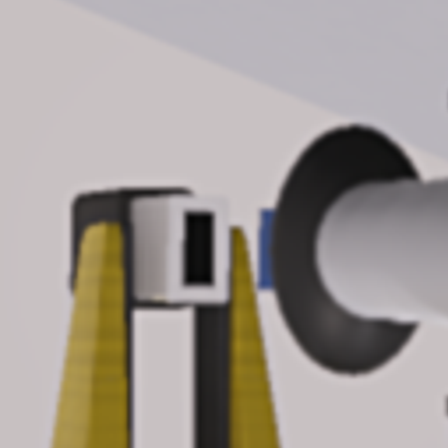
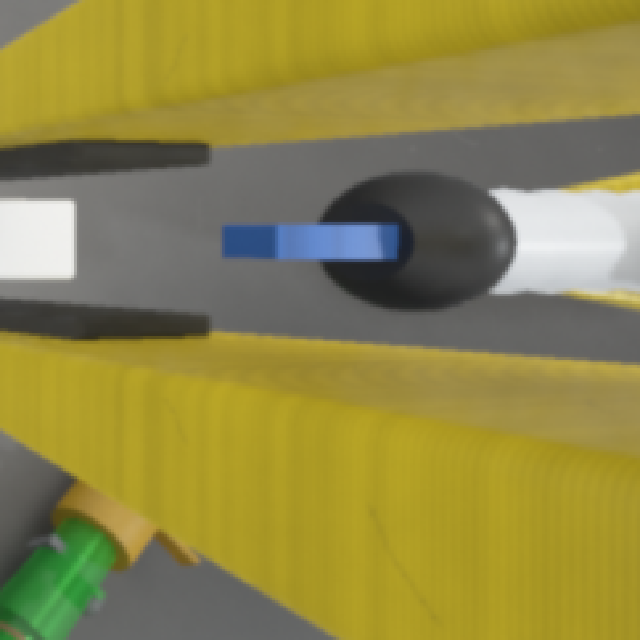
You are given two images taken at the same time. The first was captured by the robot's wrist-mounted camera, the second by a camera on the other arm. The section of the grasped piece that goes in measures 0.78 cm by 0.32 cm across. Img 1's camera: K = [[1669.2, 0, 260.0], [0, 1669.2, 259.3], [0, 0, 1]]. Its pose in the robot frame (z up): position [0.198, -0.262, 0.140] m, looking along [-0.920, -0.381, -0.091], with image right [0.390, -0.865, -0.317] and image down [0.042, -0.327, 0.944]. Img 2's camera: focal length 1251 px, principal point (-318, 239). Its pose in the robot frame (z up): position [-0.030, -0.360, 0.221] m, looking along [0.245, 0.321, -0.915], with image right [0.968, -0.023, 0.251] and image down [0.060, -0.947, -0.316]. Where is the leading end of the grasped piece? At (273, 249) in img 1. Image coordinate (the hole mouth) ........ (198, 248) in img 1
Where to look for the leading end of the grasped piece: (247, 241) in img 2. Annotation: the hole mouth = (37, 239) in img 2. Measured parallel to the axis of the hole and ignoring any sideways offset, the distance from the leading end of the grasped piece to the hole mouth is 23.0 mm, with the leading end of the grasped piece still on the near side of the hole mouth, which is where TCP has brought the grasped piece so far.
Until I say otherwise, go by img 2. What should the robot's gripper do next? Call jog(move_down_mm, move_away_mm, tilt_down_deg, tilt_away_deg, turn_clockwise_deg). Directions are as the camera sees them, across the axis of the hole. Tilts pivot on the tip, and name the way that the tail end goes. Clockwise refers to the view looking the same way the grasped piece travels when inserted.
jog(-0.2, 0.0, 0, 0, 0)
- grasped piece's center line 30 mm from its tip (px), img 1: (404, 250)
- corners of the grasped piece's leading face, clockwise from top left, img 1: (257, 208), (289, 208), (288, 290), (256, 290)
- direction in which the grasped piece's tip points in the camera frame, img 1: [-0.33, -0.01, 0.94]
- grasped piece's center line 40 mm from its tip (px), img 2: (565, 241)
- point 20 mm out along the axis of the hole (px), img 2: (221, 239)
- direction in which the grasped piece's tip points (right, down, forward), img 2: [-0.96, 0.00, -0.28]
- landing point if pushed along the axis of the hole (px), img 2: (37, 241)
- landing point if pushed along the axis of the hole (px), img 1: (200, 248)
